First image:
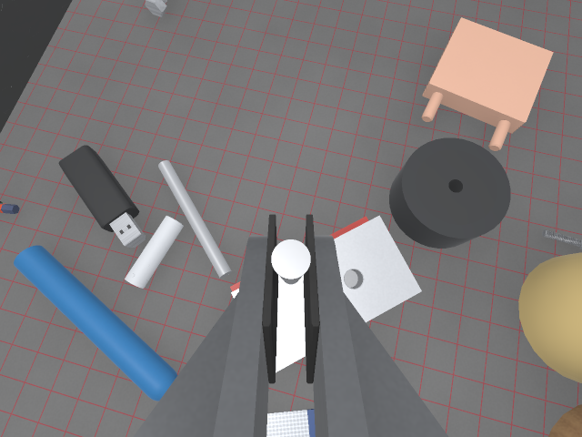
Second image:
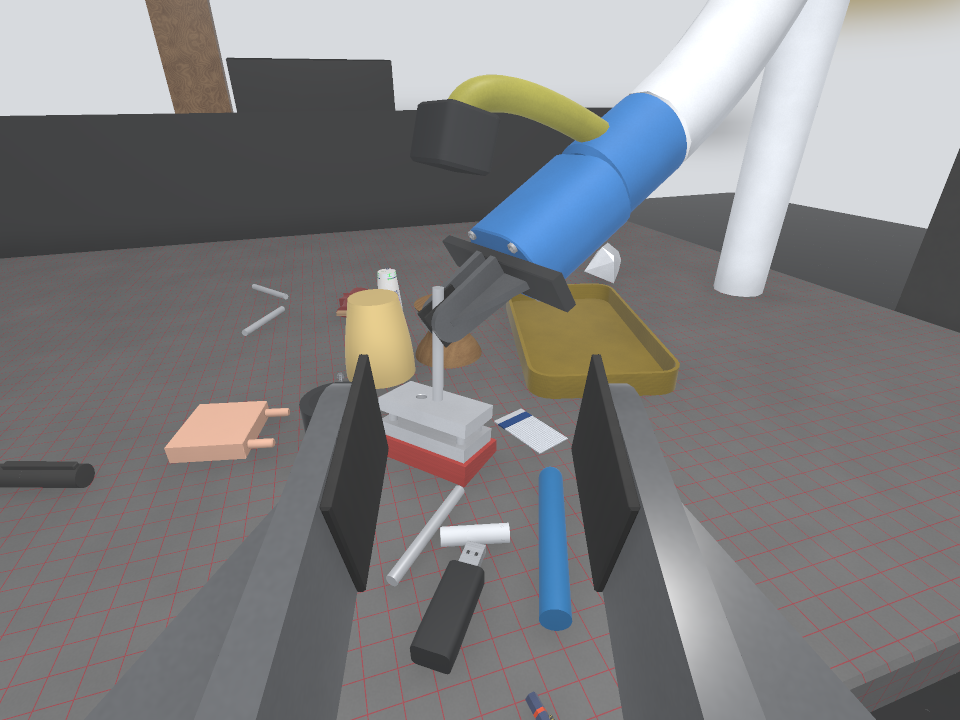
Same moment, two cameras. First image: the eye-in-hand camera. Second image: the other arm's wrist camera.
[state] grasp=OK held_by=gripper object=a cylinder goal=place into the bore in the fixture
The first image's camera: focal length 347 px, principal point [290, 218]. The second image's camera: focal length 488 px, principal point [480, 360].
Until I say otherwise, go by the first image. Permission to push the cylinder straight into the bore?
No. Swing the cylinder's tail end 2° right and 2° down in the image, pivoting on its leading end. Shift the cylinder 20.6 mm right and 1.2 mm down in the image. Then guide it straight in.
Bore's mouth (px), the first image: [353, 278]
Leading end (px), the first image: [290, 275]
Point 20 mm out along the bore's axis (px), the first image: [370, 279]
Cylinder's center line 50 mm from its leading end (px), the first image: [290, 263]
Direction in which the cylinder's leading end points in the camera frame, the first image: [0.00, 0.20, 0.98]
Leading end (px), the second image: [437, 399]
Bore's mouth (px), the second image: [421, 396]
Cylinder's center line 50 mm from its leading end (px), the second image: [438, 303]
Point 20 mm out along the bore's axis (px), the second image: [421, 362]
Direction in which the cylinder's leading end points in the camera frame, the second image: [-0.04, 0.91, 0.40]
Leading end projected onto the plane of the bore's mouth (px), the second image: [437, 412]
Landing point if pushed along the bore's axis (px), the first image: [290, 275]
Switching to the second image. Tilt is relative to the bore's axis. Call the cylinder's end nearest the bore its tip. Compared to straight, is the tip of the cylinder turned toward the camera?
No
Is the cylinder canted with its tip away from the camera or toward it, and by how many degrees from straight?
Tip away from the camera, 3°
